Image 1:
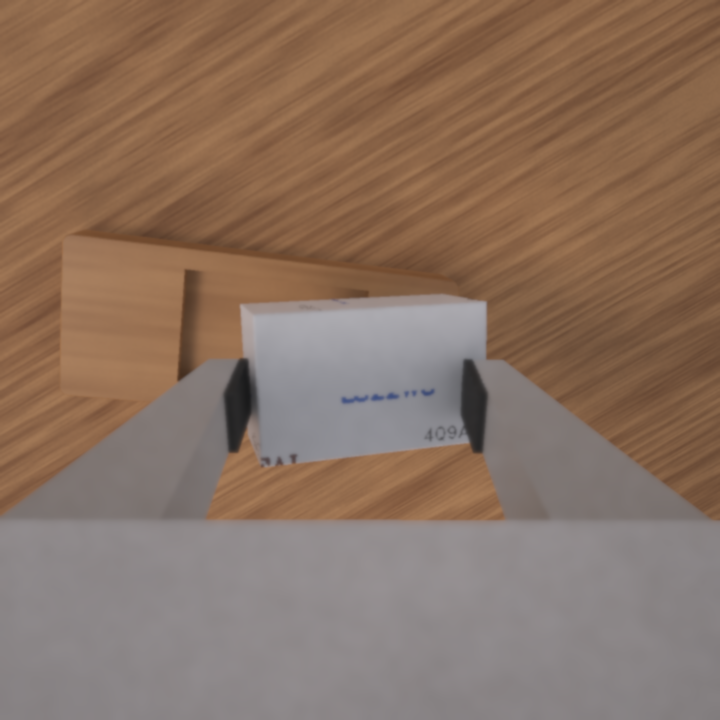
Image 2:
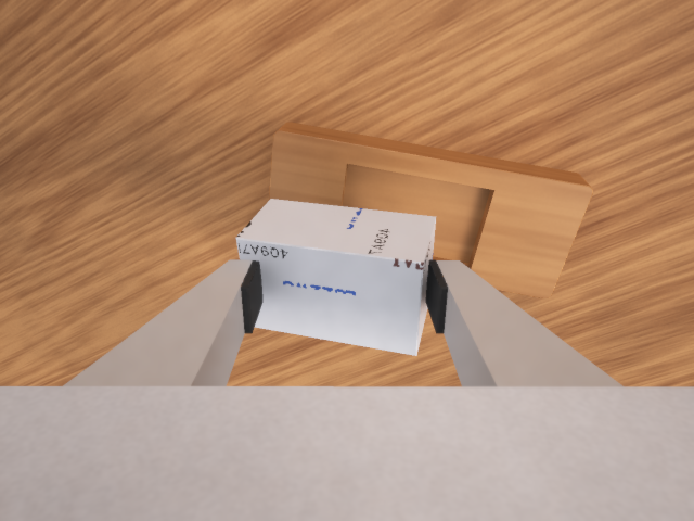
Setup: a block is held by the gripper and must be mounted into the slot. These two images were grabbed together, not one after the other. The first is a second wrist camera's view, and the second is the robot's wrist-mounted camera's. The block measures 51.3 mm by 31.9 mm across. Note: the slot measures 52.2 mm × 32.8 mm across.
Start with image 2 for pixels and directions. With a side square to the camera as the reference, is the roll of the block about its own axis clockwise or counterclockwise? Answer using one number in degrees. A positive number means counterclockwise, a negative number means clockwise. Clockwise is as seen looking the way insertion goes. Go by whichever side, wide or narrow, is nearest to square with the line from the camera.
23.4

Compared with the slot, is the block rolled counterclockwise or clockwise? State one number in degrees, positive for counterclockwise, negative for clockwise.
8.3

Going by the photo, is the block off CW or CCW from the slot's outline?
It's off 8.3° CCW.

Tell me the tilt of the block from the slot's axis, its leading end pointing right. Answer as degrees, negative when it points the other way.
7.4

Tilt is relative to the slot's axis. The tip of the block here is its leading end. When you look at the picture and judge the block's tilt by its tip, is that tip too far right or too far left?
The tip is too far right.

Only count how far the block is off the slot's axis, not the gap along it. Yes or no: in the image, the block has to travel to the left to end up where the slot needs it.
No

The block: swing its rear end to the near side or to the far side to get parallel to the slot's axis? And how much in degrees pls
Near side, 6.9°

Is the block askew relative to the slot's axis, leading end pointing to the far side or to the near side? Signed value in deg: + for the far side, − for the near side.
-6.9
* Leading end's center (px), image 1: (347, 362)
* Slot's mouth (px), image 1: (273, 336)
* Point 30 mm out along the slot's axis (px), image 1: (274, 365)
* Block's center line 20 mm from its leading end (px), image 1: (371, 378)
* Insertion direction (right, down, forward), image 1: [-0.14, -0.28, 0.95]
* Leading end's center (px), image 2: (351, 251)
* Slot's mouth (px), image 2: (410, 219)
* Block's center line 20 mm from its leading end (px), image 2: (332, 288)
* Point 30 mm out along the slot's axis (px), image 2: (408, 256)
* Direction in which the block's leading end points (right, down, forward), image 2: [0.27, -0.54, 0.80]
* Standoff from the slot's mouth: 29 mm
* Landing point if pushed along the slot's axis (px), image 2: (361, 216)
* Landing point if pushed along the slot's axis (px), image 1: (335, 334)

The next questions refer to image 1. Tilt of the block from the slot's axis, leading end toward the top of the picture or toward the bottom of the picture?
Down

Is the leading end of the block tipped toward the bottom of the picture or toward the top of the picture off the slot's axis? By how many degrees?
Down, 6.0°

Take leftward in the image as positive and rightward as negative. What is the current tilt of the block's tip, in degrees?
8.1°

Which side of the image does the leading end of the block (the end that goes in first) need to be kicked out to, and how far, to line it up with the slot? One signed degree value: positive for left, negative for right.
-8.1°
